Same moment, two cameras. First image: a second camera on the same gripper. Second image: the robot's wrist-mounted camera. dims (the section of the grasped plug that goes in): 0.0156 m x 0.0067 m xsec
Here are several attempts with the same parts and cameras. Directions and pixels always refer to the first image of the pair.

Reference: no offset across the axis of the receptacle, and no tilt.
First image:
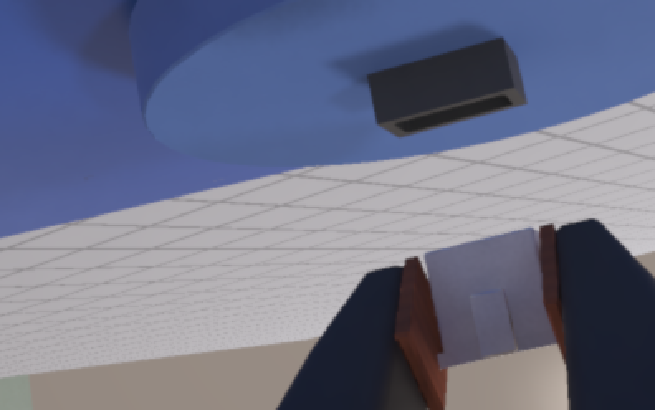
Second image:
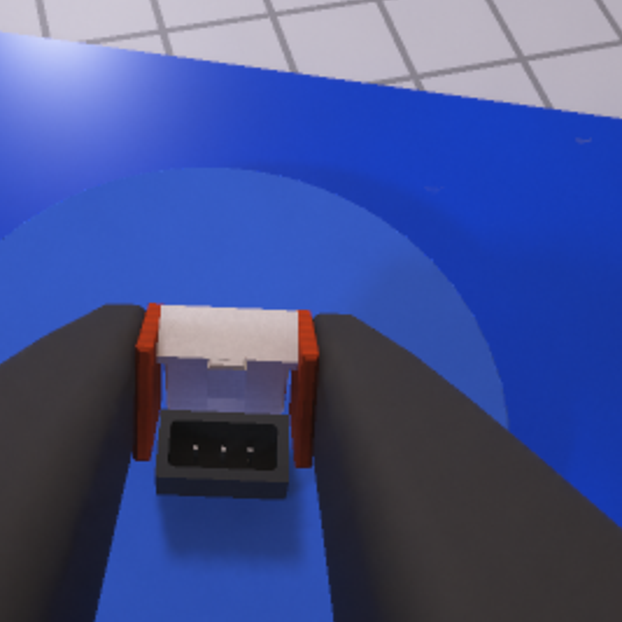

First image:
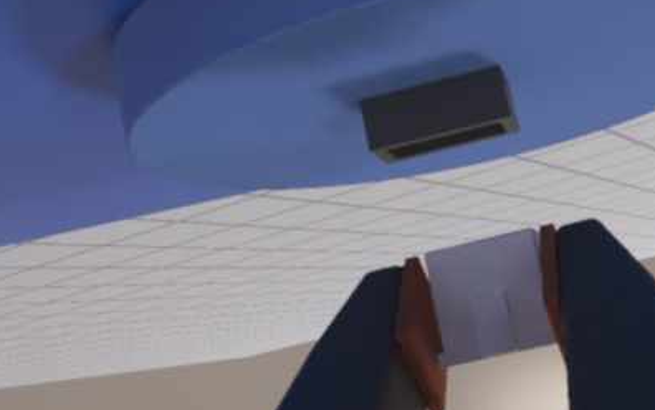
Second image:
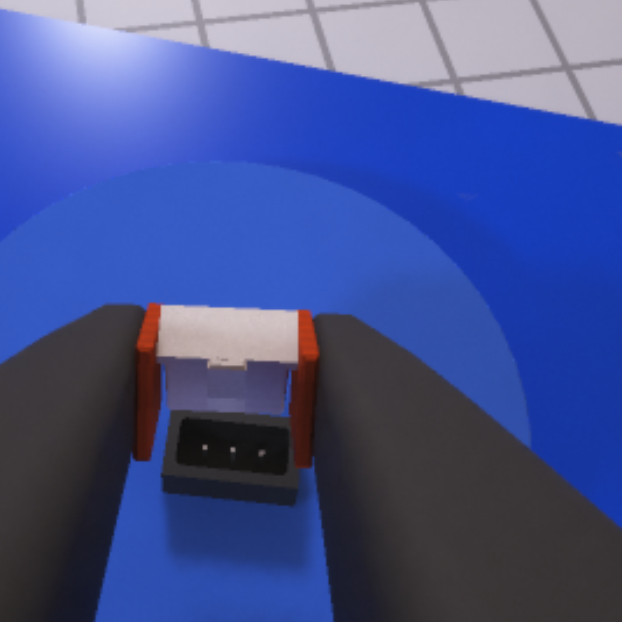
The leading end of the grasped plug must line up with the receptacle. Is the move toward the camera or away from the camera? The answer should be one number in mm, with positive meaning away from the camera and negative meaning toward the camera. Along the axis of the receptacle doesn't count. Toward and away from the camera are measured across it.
-1.5
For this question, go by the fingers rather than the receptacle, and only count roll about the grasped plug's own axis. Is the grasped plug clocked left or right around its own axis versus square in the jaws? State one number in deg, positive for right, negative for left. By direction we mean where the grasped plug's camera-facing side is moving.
0
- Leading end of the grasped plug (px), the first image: [481, 241]
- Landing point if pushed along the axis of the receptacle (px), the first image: [459, 140]
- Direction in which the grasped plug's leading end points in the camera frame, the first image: [-0.21, -0.96, 0.17]

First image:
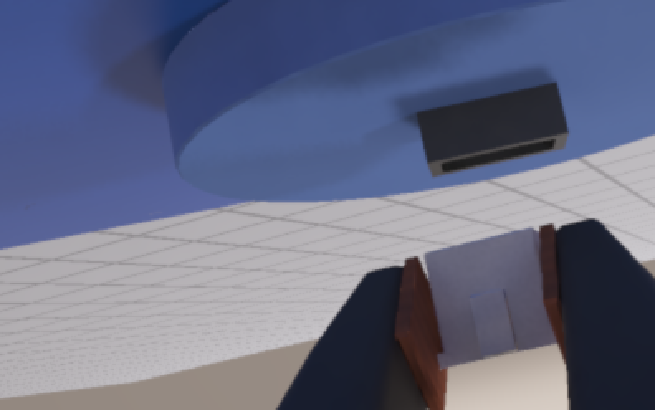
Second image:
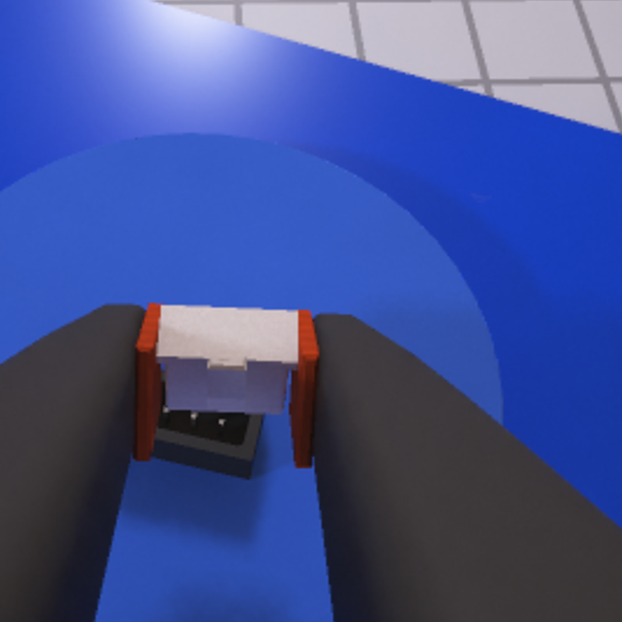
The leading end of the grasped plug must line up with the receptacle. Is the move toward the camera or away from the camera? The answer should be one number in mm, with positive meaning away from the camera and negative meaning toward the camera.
+1.2
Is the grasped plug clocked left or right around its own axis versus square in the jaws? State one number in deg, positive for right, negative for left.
0
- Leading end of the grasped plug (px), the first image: [481, 241]
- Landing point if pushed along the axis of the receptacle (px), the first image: [464, 161]
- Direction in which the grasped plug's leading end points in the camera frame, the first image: [-0.21, -0.96, 0.17]

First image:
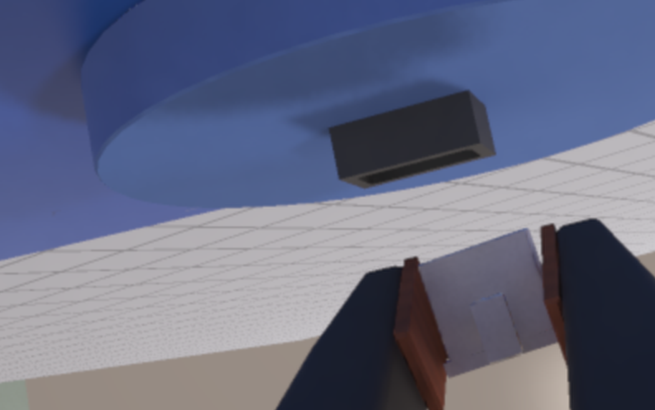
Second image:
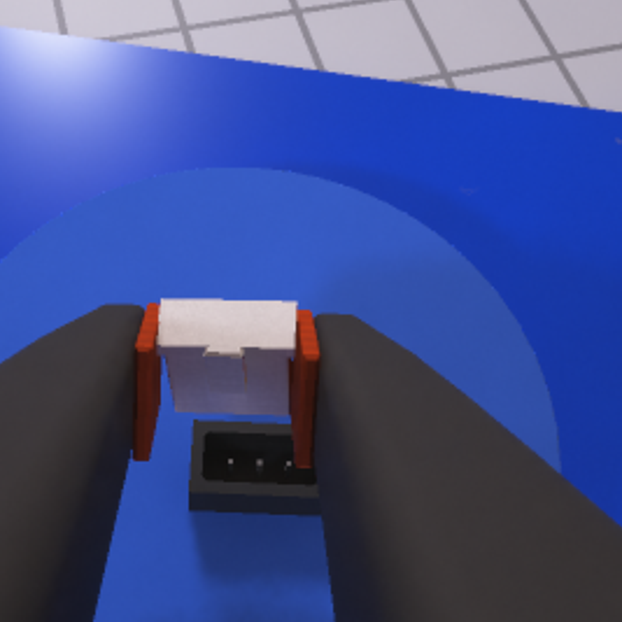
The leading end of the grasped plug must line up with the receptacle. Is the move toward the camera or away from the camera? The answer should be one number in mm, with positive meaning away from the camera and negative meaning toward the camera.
-3.0
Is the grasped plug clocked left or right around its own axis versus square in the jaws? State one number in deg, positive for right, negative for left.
+2
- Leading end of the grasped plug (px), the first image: [473, 245]
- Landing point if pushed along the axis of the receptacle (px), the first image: [455, 163]
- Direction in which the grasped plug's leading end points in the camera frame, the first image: [-0.32, -0.94, 0.07]

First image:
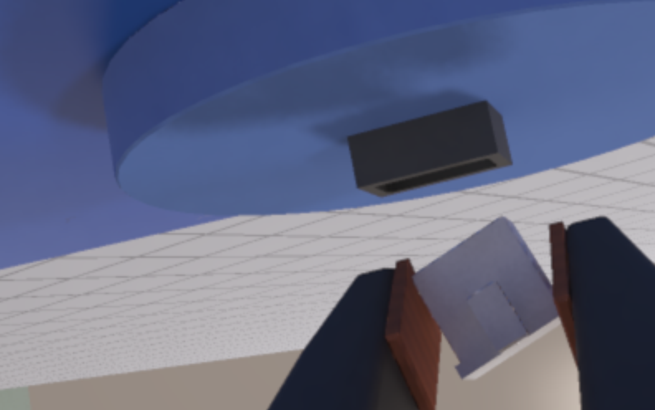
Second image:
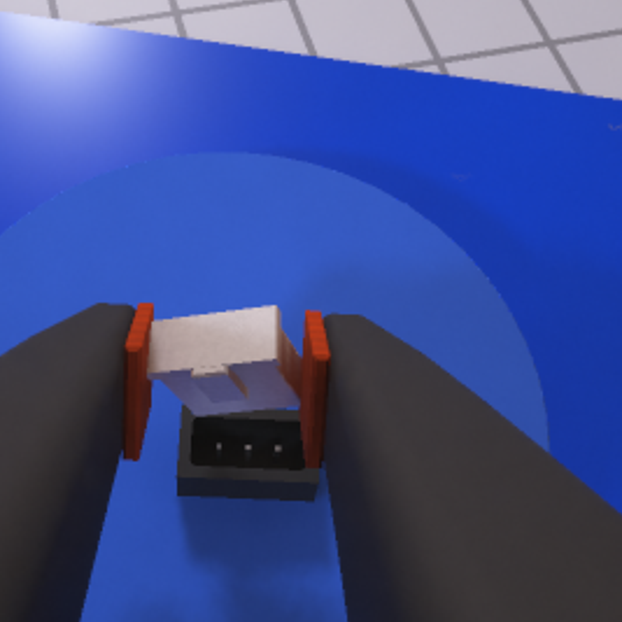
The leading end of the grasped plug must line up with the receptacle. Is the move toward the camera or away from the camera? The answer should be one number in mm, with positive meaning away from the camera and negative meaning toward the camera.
-3.4
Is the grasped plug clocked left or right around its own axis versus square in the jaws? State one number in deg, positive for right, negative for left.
-1
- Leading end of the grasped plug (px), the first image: [461, 248]
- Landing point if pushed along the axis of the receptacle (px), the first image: [446, 178]
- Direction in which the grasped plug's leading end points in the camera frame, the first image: [-0.51, -0.81, 0.28]

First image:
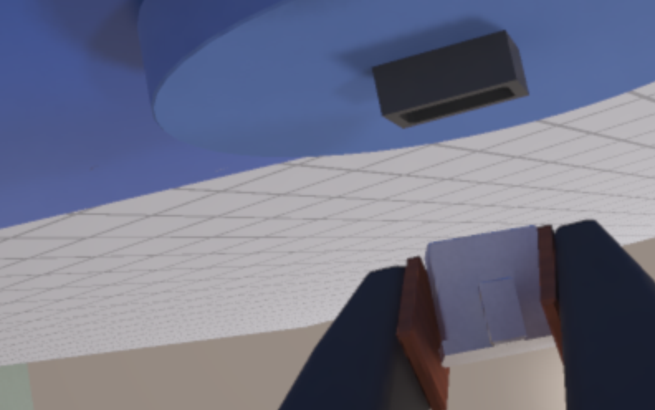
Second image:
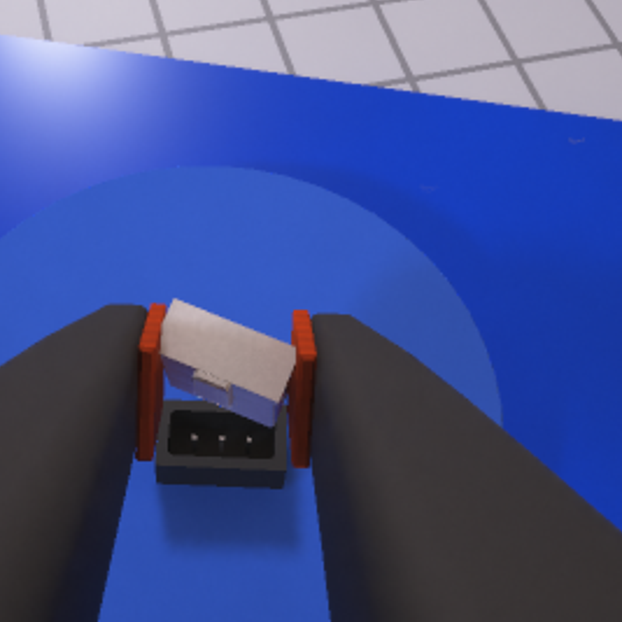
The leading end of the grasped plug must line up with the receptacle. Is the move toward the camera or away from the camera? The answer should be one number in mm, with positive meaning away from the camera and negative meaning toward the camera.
+1.5
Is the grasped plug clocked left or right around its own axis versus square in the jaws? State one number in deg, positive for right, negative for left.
+21
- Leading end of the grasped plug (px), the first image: [479, 240]
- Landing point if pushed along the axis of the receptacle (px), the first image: [449, 104]
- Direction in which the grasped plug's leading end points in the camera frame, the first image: [-0.21, -0.91, 0.36]
